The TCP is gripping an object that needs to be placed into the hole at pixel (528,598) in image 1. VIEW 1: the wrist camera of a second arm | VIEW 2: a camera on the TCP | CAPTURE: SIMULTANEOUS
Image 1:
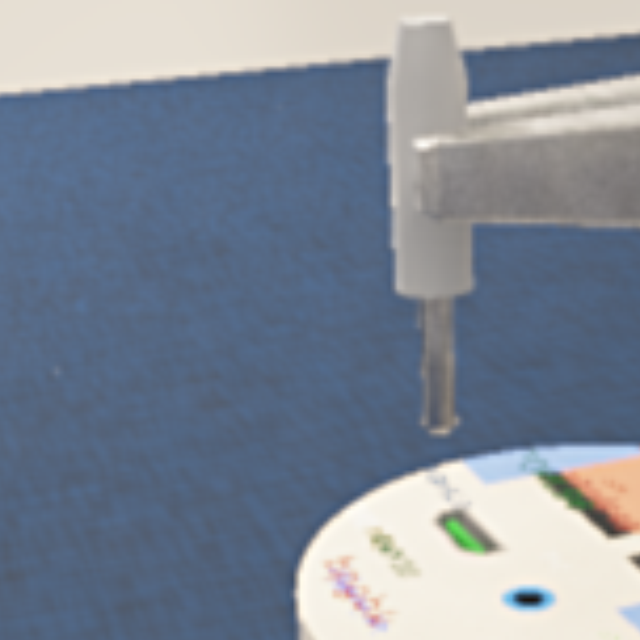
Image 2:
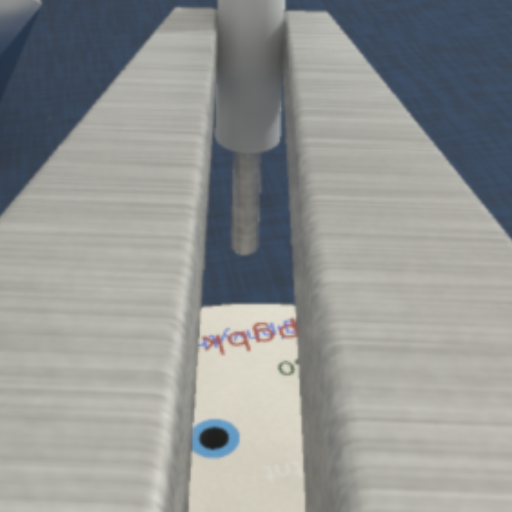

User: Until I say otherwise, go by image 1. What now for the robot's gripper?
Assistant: Tilt the object's top 3.0° closer to the camera, pivoting on its tip. Shift the object 11.1 mm right and 2.7 mm closer to the camera. Then guide it straight in.
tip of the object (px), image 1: [440, 429]
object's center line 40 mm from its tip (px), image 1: [427, 97]
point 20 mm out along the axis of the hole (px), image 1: [529, 459]
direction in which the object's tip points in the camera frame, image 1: [0.04, 0.90, 0.43]
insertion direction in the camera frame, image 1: [0.03, 0.88, 0.48]
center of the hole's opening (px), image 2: [214, 438]
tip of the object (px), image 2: [244, 249]
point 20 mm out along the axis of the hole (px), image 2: [209, 314]
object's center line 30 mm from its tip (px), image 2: [249, 58]
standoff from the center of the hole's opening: 23.1 mm
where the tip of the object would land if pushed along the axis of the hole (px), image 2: [248, 386]
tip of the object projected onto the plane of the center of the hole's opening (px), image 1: [445, 590]
